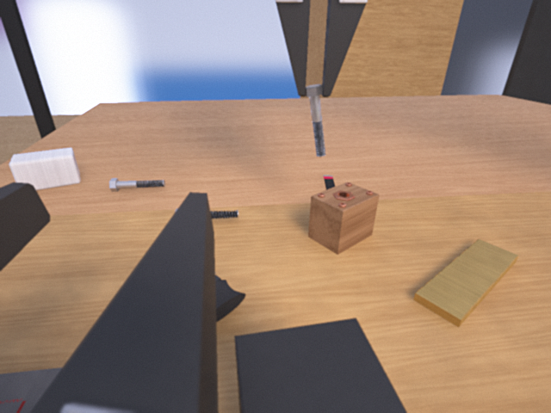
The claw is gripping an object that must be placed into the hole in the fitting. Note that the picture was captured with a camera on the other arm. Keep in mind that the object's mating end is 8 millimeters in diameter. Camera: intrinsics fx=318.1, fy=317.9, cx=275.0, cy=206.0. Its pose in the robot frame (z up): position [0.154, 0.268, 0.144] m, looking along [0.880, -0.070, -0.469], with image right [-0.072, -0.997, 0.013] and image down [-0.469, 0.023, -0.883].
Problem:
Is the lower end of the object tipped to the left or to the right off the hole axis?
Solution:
Right

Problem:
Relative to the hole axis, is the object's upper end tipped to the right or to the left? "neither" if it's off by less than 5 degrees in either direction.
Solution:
Left

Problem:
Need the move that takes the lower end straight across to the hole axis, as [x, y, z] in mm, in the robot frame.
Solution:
[-28.9, -13.5, 0.0]

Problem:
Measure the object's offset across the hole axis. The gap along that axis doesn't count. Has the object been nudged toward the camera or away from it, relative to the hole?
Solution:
Away from it

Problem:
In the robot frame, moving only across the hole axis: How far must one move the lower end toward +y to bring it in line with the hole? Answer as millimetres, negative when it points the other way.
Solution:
-13.5

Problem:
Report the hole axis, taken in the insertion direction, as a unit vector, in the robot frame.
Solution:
[0.00, 0.00, -1.00]

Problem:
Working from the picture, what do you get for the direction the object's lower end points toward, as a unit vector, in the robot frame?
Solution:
[-0.03, -0.18, -0.98]

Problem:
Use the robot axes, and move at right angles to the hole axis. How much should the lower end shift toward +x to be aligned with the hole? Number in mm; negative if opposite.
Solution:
-28.9

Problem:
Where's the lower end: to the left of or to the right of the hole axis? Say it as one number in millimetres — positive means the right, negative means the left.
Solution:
-20.7

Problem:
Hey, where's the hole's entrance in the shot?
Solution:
(343, 194)

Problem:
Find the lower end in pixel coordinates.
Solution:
(321, 155)

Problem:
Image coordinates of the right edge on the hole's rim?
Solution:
(349, 195)

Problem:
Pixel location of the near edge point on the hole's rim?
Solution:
(343, 197)

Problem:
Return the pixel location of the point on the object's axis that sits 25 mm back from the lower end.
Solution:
(317, 124)

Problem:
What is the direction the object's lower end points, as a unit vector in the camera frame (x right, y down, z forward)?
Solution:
[0.17, 0.88, 0.45]

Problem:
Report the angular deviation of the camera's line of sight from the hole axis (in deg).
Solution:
65

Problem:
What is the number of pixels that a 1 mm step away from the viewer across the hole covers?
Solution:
0.6

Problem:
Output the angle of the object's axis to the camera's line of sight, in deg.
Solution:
71

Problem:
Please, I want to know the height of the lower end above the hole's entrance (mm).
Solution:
21.7

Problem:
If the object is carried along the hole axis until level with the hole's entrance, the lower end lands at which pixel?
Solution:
(319, 180)
